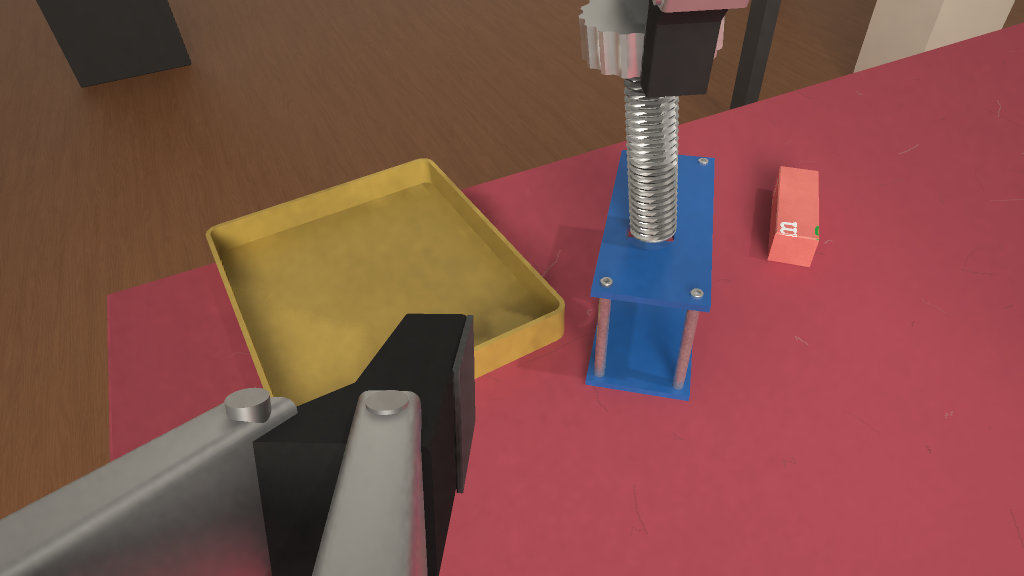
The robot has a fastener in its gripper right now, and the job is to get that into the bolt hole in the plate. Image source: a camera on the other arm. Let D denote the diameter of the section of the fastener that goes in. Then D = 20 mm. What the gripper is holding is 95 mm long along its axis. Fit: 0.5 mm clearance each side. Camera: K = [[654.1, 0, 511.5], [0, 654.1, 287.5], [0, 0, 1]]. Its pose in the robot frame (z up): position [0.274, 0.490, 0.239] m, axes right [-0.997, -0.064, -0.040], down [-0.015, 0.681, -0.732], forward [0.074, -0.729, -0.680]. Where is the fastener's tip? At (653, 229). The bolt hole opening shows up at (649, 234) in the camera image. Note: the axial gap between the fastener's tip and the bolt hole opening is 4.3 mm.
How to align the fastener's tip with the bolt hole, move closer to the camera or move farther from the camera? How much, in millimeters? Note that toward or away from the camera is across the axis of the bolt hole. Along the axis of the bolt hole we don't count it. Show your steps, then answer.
Bottom at (653, 229), bolt hole at (649, 234)
Gap along the axis ≈ 4.3 mm
Pushed straight in, it lands at (652, 237)
Its miss has a component of 2.8 px closer to the camera
Scale that way ≈ 1.42 px/mm
Offset = 2.8 / 1.42 = 2.0 mm
So: 2.0 mm farther
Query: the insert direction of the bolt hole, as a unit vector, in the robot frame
[0.00, 0.00, -1.00]
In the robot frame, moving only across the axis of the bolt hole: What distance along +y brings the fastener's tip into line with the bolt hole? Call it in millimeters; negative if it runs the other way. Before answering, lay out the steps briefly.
Move right ≈ -1.1 mm, along [-0.99, 0.17, 0.00]
Move farther from the camera ≈ 2.0 mm, along [-0.17, -0.99, 0.00]
y: -1.1 × 0.17 + 2.0 × -0.99 = -2.2 mm
So: -2.2
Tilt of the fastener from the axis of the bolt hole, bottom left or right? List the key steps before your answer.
Bottom at (653, 229)
50 mm back along its center line: (651, 125)
If it were straight, that would be at (667, 125)
The difference has a component of 15.3 px left
At about 2.69 px/mm, that's 15.3 / 2.69 = 5.7 mm
Its rear end leans asin(5.7 / 50) = 7° that way, so its bottom points right
So: Right
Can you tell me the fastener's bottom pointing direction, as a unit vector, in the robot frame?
[-0.11, 0.01, -0.99]
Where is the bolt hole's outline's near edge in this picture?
(647, 249)
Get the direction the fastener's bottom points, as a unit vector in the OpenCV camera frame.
[0.15, 0.73, 0.66]
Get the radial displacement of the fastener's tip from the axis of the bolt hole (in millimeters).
2.3
